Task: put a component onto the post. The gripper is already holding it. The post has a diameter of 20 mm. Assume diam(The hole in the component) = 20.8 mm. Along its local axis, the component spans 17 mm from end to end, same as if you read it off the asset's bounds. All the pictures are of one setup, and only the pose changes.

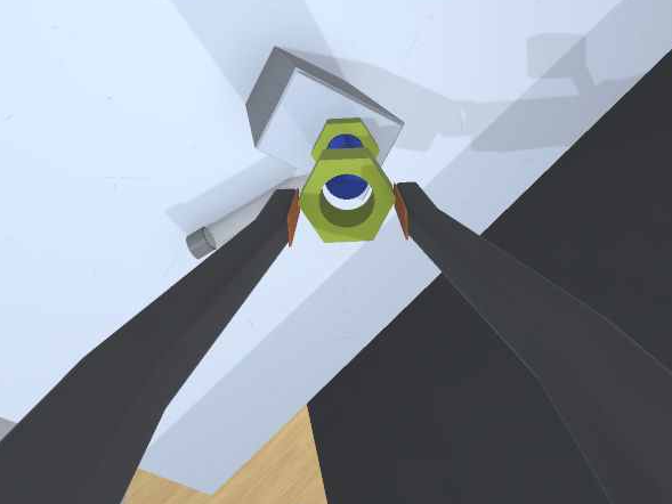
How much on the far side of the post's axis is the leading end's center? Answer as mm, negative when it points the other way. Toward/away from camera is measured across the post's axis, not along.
2

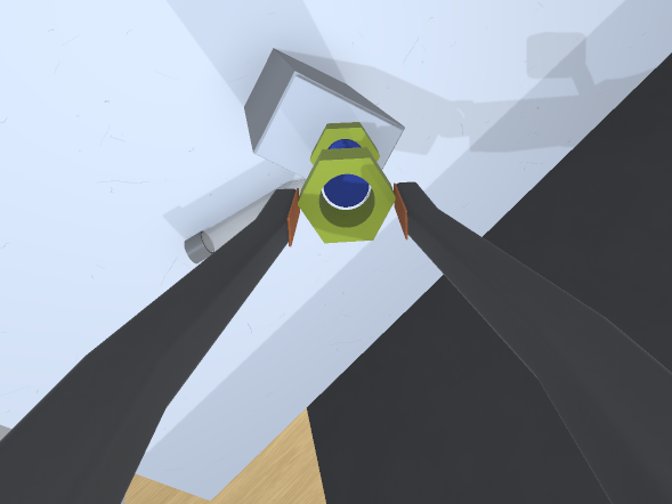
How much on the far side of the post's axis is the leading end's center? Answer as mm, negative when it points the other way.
0

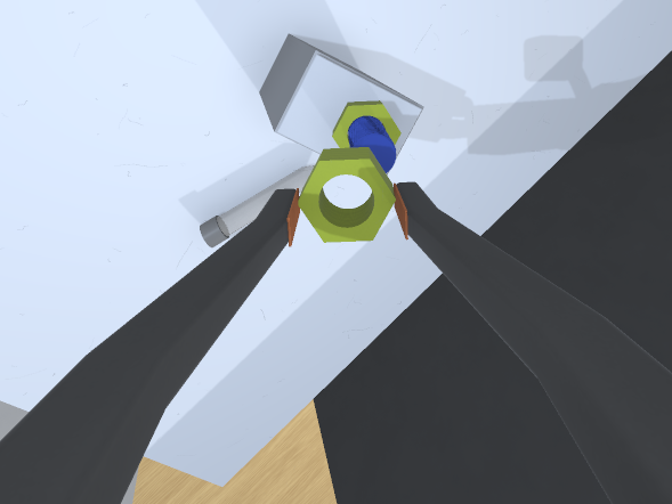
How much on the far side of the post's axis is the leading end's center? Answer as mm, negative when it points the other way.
9
